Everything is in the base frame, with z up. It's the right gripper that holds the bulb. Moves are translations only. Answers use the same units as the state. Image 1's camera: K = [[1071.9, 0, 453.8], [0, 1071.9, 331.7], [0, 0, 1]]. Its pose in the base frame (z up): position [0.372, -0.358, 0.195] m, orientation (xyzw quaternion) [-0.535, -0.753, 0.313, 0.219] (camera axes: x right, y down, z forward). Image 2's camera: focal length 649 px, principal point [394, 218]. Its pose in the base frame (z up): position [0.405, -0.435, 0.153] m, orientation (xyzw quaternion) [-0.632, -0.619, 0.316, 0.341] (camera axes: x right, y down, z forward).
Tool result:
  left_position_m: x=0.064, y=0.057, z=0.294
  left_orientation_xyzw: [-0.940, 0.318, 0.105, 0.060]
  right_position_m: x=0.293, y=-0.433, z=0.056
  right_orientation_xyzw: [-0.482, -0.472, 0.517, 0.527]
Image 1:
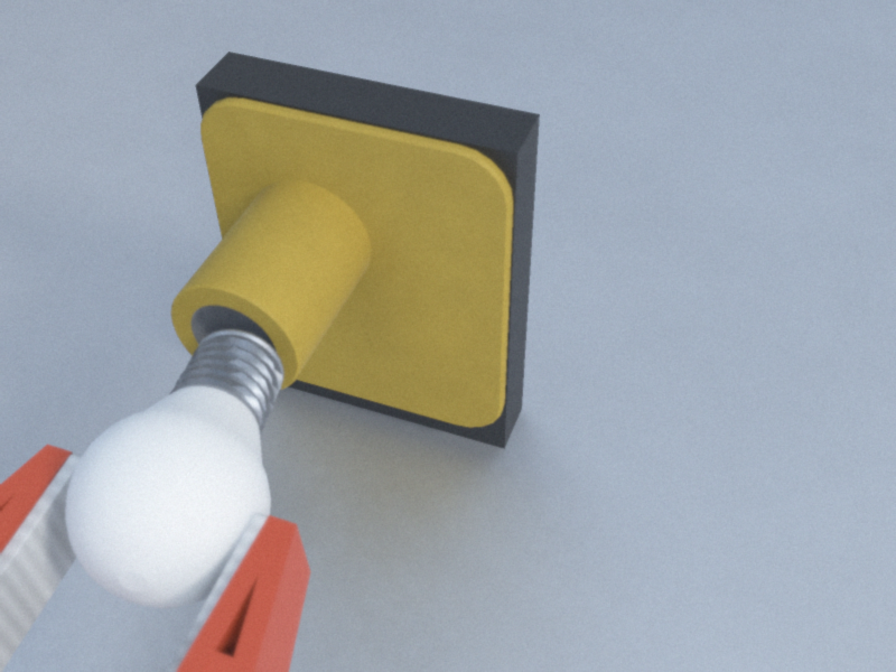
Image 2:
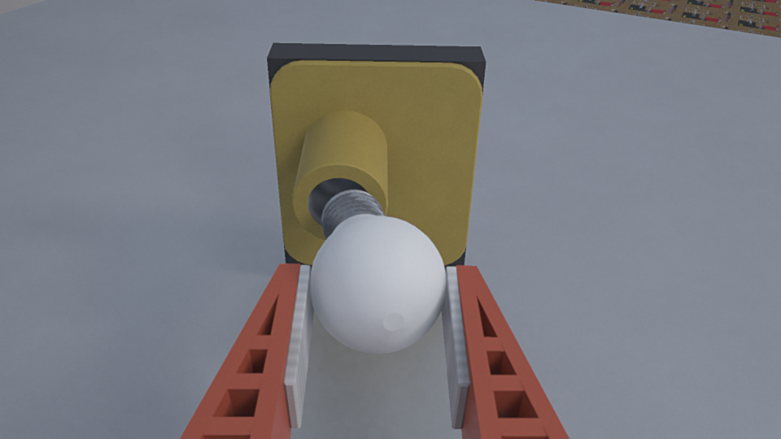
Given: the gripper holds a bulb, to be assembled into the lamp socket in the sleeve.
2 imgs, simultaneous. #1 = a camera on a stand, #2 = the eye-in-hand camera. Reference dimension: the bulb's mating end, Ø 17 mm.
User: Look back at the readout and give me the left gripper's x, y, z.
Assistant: x=0.064, y=0.057, z=0.294
